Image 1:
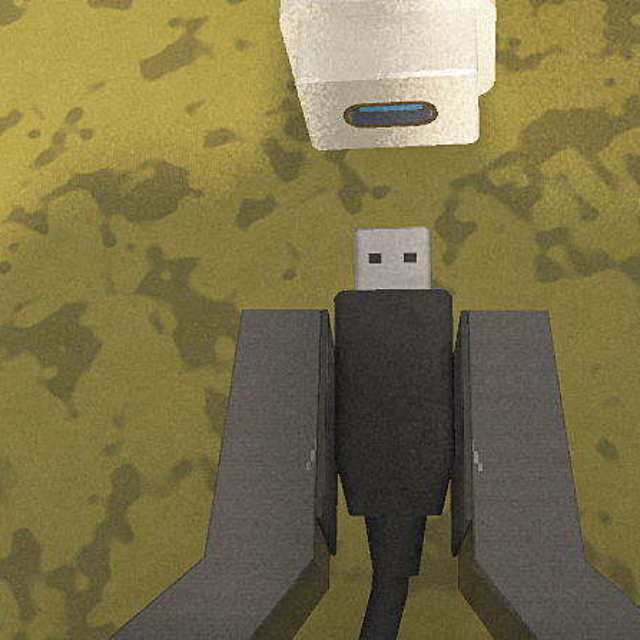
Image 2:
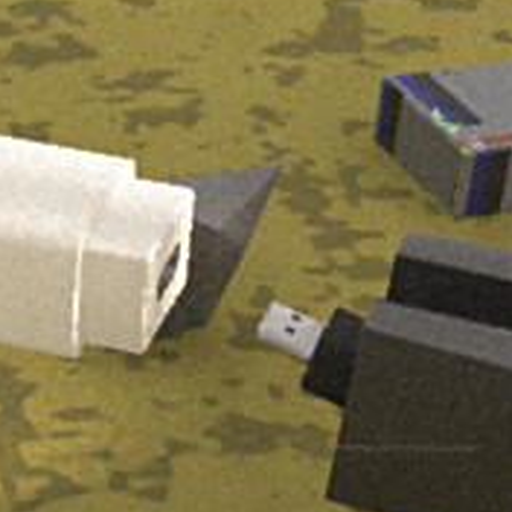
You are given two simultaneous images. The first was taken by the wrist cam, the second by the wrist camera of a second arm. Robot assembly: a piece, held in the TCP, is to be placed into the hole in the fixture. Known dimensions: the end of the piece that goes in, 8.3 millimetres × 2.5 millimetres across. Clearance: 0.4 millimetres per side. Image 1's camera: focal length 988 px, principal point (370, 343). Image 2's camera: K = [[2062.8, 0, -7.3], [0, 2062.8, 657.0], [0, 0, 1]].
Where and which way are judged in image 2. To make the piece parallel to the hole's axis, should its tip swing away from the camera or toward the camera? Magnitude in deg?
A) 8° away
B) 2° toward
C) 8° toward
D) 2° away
A

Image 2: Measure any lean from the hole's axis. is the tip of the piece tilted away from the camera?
no

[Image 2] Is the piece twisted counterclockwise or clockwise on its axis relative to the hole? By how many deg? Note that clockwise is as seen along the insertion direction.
clockwise, 5°

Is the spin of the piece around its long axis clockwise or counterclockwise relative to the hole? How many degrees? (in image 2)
clockwise, 5°

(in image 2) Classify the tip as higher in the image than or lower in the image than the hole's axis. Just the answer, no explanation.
lower

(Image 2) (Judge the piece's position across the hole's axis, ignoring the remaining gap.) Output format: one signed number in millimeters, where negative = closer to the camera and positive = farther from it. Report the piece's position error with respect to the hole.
2

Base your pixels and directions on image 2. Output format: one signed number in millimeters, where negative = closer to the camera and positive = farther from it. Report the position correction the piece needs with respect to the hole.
-2

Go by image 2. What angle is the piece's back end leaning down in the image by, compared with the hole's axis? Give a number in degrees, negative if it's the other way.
14

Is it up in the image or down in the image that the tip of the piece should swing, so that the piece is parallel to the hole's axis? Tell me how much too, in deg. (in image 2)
down, 14°
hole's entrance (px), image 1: (390, 114)
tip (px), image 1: (392, 229)
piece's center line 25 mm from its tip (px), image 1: (394, 468)
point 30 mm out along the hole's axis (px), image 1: (388, 378)
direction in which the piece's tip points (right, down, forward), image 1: [-0.01, -0.99, 0.13]
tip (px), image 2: (263, 320)
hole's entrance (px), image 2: (168, 271)
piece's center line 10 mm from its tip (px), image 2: (341, 356)
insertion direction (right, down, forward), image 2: [-0.94, -0.23, 0.24]
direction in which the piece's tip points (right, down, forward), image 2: [-0.90, -0.43, 0.07]
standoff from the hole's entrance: 12 mm
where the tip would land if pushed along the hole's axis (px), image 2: (165, 301)
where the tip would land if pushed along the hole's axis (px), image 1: (393, 135)

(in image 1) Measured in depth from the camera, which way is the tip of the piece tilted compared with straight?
Toward the camera

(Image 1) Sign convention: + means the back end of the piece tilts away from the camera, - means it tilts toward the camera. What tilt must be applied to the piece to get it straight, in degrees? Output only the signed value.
-15
